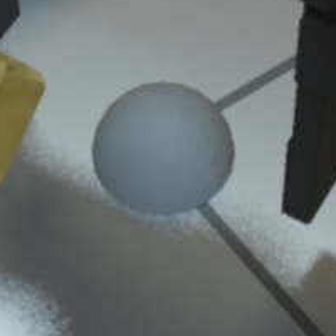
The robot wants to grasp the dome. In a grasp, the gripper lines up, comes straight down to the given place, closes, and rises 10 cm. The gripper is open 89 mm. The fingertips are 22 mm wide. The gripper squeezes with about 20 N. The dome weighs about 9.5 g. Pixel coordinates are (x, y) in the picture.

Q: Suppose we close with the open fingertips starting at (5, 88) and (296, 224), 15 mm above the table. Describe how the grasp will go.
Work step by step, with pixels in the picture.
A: Way in: clear.
The fingers overlap it by 5 mm from their tips.
They meet a corner or a slope.
That's too steep for friction to hold.
Answer: It slips out of the fingers as they lift.
